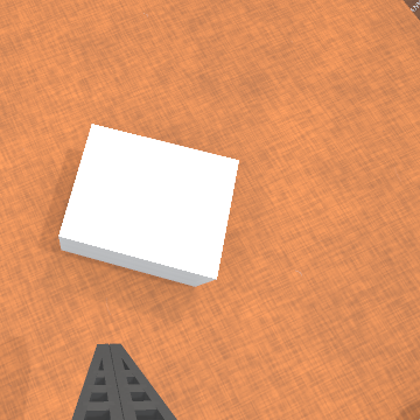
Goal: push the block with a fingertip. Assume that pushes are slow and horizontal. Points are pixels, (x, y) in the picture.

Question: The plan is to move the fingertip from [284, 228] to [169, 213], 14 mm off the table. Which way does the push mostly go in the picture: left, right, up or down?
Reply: left

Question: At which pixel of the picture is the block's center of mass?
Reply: [145, 207]

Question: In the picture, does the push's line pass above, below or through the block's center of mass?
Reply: Through it

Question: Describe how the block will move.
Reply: It slides along with almost no turn.
